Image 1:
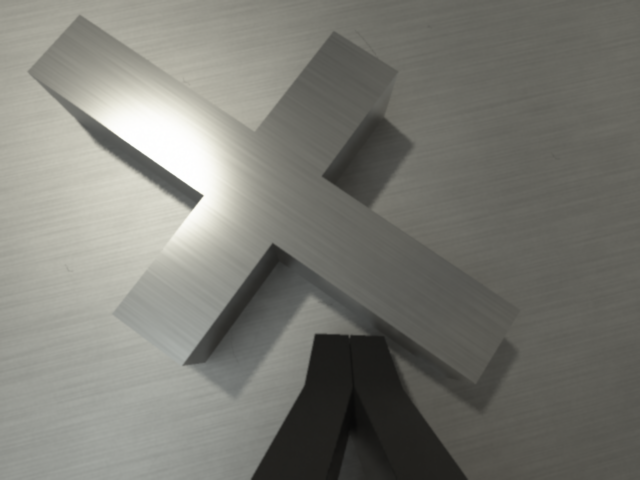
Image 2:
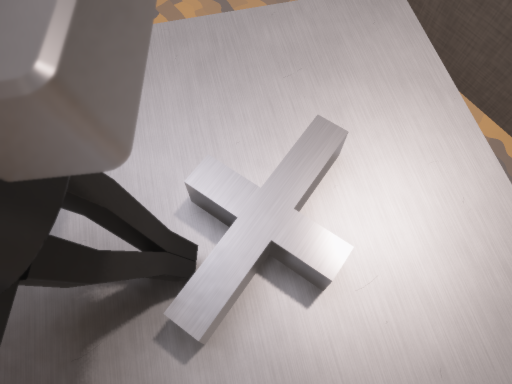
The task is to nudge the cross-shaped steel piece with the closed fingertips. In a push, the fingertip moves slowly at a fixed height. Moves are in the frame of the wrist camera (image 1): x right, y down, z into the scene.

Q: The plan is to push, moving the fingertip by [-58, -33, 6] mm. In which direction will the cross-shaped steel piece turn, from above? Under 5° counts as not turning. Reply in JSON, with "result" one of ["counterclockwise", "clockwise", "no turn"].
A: {"result": "clockwise"}

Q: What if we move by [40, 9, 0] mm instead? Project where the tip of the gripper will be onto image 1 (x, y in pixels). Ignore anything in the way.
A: [497, 390]

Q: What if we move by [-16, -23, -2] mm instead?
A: [286, 272]
